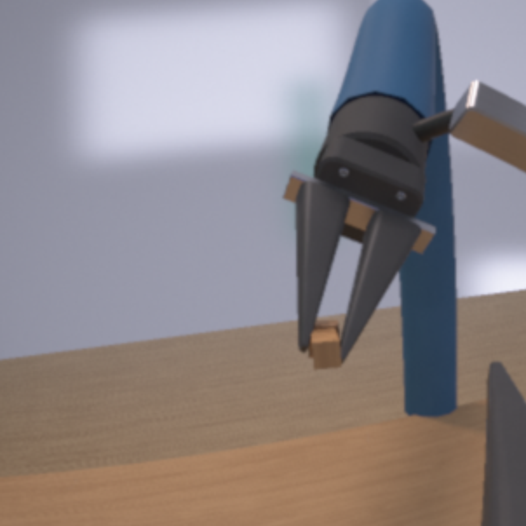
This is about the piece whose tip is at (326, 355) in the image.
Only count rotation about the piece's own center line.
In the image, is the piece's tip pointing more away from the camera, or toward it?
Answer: toward
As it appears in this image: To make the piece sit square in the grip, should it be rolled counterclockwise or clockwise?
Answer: clockwise
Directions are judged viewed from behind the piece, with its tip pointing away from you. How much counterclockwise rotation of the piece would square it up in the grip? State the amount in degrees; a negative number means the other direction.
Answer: 25
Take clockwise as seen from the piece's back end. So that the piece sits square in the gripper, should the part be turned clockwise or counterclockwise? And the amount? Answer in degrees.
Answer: 25 degrees counterclockwise
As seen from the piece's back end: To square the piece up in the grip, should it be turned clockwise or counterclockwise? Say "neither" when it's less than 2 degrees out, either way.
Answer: counterclockwise
